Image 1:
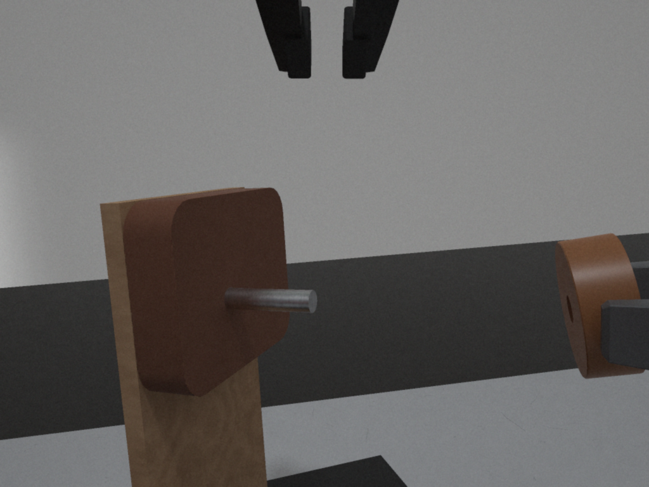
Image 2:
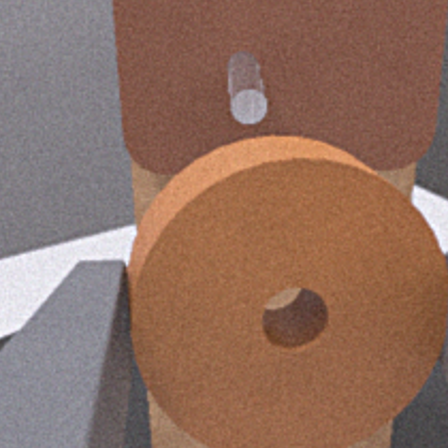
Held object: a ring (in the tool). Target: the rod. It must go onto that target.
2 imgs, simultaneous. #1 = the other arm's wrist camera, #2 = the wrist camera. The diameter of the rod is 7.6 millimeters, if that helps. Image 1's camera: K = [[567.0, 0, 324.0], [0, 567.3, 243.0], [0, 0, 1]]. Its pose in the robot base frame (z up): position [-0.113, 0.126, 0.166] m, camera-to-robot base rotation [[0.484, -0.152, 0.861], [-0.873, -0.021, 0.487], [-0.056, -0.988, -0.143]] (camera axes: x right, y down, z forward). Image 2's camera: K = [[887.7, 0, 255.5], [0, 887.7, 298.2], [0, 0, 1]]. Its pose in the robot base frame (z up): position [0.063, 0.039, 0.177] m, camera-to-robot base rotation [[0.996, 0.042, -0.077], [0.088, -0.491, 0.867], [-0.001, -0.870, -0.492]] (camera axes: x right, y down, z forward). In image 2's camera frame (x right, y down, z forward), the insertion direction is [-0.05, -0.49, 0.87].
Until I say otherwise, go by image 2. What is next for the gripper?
Tilt the ring's rear end 8 deg to the left and 8 deg further from the camera, pivoting on its leading end. Move the ring 1 mm further from the camera. Then push it straight on.
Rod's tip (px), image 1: (312, 301)
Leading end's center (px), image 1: (569, 309)
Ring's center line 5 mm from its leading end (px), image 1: (588, 306)
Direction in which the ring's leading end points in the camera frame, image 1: [-0.95, 0.17, 0.27]
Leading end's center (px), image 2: (273, 280)
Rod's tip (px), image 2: (249, 106)
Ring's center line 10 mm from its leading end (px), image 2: (288, 307)
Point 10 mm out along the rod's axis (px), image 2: (251, 121)
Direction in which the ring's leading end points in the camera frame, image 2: [-0.17, -0.35, 0.92]
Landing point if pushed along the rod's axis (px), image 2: (246, 103)
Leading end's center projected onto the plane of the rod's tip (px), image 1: (312, 299)
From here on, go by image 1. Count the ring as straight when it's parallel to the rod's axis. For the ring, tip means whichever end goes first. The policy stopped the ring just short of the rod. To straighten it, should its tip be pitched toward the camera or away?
Its tip should be pitched away from the camera.
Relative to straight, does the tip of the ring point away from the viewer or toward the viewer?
toward
